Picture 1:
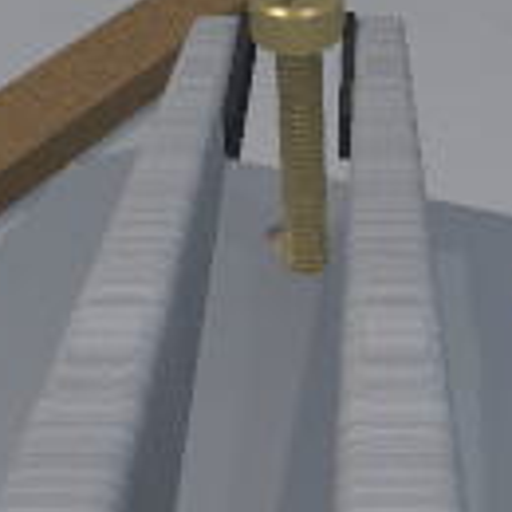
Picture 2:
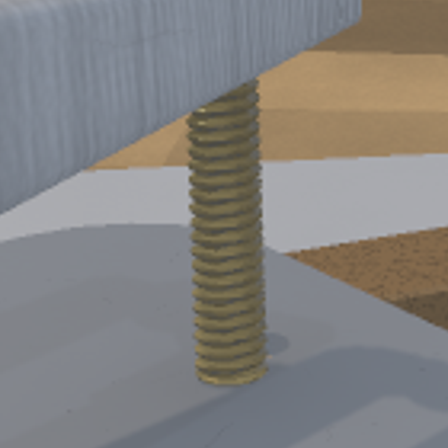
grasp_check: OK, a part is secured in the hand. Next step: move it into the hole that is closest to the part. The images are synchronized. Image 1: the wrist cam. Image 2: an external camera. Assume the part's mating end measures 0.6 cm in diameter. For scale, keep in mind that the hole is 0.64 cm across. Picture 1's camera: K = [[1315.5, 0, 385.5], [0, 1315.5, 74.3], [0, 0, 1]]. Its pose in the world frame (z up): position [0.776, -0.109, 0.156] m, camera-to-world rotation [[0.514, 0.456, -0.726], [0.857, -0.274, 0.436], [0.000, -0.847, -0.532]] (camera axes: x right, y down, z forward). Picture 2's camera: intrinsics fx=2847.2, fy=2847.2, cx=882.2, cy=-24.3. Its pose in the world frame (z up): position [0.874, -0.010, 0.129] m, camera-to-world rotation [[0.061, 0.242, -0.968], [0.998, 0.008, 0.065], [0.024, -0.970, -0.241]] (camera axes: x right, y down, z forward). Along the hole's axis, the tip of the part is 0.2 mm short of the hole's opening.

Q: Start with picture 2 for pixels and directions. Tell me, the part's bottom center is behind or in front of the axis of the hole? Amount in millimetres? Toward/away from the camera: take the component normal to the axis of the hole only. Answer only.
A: in front, 7 mm
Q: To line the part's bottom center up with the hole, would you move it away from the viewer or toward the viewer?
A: away
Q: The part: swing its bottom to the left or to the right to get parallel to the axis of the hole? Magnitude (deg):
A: 0°
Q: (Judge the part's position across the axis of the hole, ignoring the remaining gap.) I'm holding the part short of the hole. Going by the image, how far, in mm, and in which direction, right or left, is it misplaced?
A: 2 mm, left
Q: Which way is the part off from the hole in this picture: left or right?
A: left
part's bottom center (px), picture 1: (307, 263)
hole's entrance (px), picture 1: (287, 235)
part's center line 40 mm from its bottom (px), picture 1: (296, 5)
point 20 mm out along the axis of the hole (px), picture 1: (281, 117)
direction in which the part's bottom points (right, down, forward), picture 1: [0.00, 0.85, 0.53]
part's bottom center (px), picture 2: (231, 373)
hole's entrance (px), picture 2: (251, 345)
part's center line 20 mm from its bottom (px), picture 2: (224, 141)
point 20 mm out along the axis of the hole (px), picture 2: (244, 118)
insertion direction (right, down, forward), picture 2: [-0.02, 0.97, 0.24]
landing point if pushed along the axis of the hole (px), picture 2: (231, 375)
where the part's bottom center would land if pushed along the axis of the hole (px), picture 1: (307, 264)
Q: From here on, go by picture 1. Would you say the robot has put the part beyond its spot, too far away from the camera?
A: No
